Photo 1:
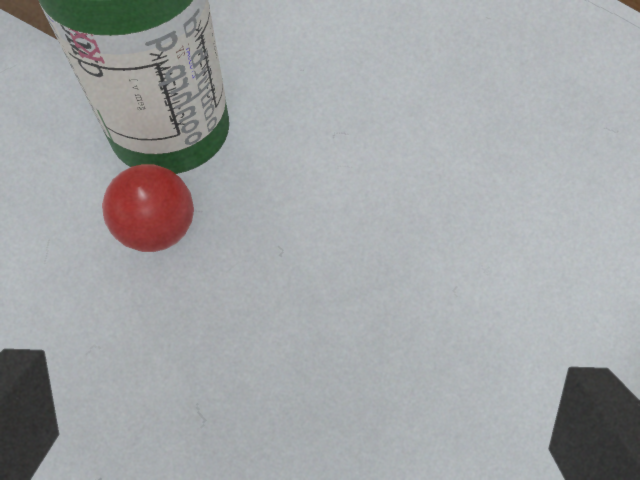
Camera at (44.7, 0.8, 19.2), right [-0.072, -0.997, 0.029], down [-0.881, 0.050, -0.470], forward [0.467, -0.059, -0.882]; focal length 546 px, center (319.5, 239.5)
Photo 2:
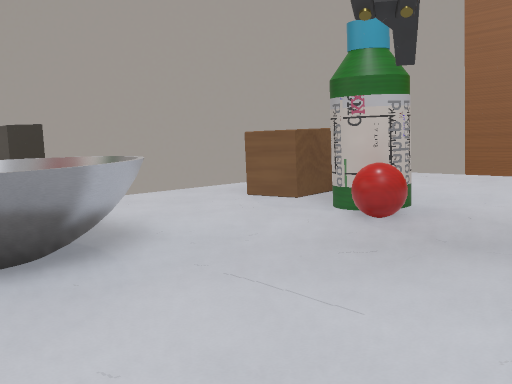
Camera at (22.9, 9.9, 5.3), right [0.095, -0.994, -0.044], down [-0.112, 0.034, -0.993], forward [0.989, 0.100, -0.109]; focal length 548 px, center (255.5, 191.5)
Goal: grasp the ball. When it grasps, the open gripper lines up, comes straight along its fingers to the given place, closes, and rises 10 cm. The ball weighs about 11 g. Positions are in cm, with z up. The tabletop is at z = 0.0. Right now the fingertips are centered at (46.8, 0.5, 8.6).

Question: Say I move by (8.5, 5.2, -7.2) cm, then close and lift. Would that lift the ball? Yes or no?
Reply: Yes

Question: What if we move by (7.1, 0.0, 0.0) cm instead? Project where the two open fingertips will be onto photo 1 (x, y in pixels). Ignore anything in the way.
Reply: (97, 106) and (480, 121)
